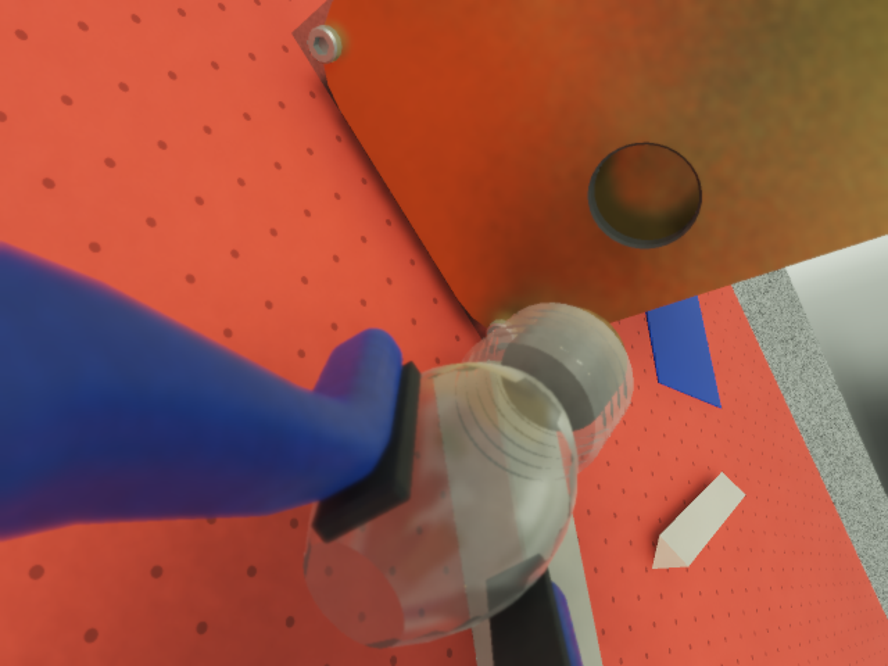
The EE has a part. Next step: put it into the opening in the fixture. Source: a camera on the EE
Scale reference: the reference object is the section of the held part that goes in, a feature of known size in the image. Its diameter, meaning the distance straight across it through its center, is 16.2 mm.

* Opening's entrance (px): [642, 197]
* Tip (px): [576, 354]
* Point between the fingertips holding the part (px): [455, 481]
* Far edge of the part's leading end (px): [556, 390]
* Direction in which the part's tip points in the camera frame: [0.51, -0.35, 0.78]
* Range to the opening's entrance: 11.9 cm
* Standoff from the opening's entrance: 27 mm
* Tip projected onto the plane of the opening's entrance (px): [615, 275]

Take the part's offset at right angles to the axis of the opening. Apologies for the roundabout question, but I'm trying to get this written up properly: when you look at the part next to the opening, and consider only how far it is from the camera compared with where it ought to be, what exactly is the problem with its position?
It's too far from the camera

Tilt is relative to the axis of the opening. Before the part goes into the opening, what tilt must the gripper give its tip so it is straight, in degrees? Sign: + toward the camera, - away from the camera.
+7°

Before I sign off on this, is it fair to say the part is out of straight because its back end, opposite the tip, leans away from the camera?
No

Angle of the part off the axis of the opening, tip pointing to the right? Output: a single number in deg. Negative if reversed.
8

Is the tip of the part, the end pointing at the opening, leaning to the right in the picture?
Yes
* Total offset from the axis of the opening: 16 mm
